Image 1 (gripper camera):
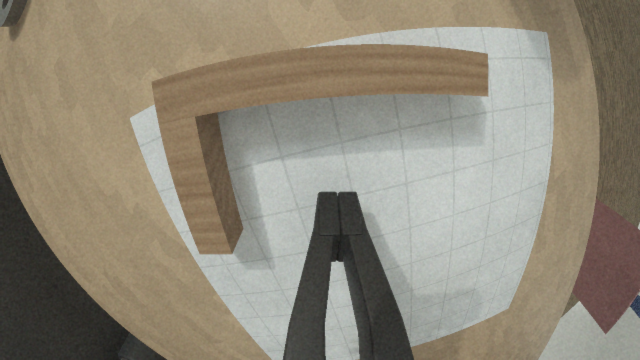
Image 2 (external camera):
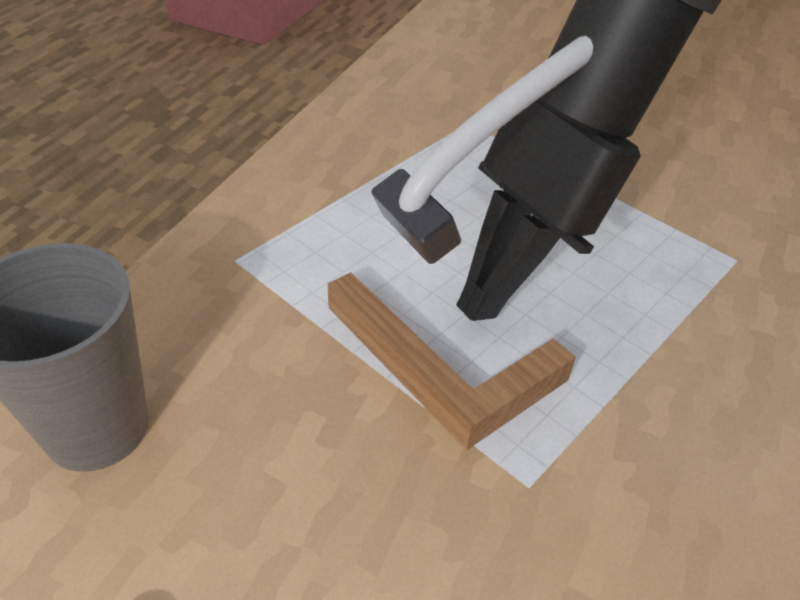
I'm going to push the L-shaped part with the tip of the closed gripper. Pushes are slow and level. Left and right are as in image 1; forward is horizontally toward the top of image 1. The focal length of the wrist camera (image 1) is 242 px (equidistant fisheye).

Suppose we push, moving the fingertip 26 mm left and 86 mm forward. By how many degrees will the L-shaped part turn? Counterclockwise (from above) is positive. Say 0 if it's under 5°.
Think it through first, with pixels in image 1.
The push goes from [336, 208] to [275, 24].
In image 1, it goes mostly up.
The center of mass is at [278, 111].
The push's line passes right of the center of mass.
Pushing up, right of the center of mass, turns it counterclockwise.
Answer: 18

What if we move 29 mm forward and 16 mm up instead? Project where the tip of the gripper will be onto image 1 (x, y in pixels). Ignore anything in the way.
[341, 164]

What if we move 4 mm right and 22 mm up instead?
[350, 234]
